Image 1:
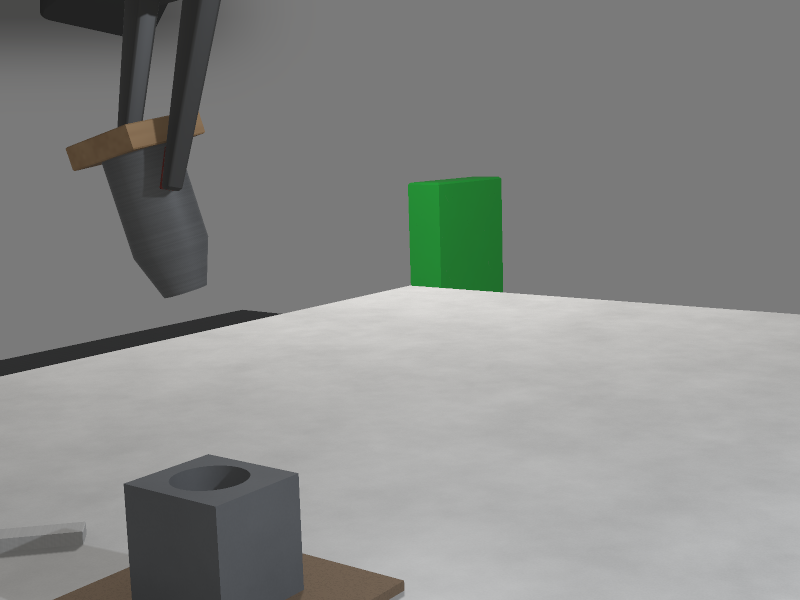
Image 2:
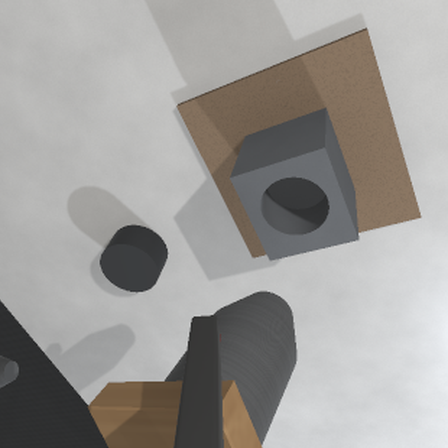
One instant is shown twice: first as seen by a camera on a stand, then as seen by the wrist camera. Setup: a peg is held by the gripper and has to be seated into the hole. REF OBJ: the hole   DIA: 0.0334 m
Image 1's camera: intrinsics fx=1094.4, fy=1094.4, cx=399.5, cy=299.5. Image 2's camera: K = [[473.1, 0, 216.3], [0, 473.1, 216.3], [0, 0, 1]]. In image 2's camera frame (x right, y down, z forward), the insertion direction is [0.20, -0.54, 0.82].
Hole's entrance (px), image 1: [209, 477]
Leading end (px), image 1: [185, 291]
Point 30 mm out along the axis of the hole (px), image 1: [205, 407]
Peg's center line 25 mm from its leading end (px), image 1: [166, 232]
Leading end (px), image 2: [268, 313]
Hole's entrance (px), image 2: [294, 207]
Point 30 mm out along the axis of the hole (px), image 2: [289, 243]
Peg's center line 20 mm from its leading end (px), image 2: [248, 348]
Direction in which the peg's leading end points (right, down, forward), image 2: [0.41, -0.39, 0.83]
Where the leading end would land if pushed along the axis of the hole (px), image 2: [286, 200]
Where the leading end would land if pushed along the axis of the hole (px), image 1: [196, 477]

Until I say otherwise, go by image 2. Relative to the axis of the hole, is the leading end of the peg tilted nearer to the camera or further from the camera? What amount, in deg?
7 degrees further

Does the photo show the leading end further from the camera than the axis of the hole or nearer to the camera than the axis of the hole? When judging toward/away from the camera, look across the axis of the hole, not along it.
Nearer

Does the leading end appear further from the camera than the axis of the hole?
No

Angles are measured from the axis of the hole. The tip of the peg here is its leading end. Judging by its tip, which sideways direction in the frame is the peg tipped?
Right

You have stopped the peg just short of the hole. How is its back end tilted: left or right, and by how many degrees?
Left, 13°
